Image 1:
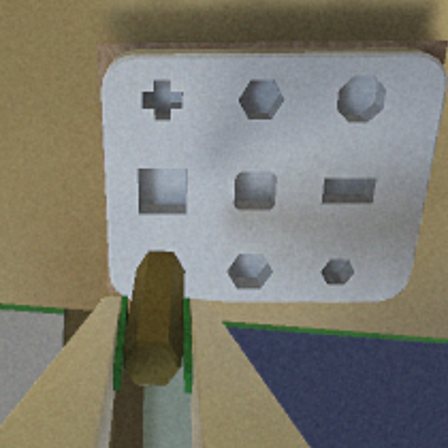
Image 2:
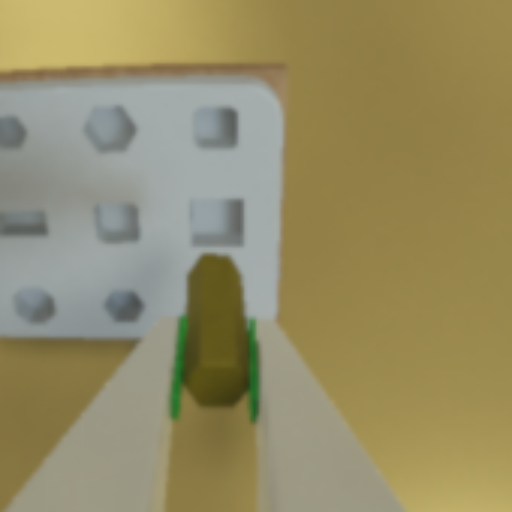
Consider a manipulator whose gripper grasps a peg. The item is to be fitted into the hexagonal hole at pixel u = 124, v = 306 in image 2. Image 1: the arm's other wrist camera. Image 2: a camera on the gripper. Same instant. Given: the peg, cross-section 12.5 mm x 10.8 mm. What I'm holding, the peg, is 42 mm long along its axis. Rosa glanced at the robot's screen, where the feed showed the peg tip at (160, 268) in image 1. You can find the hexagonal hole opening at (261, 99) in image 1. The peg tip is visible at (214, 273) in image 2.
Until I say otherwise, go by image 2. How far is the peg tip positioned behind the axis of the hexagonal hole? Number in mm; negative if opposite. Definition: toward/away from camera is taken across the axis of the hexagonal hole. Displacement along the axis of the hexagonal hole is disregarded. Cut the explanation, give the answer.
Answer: -39.1
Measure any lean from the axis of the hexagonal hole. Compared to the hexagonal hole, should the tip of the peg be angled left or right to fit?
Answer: Right.
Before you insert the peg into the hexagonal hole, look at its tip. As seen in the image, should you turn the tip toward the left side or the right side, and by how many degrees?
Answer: The right side, 2 degrees
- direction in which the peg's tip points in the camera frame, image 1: [0.06, -0.45, 0.89]
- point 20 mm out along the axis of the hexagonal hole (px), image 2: (115, 344)
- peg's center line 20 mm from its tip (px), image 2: (216, 321)
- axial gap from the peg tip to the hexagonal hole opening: 39.5 mm
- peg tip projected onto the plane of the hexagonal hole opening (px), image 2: (217, 202)
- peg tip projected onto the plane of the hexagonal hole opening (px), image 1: (162, 210)
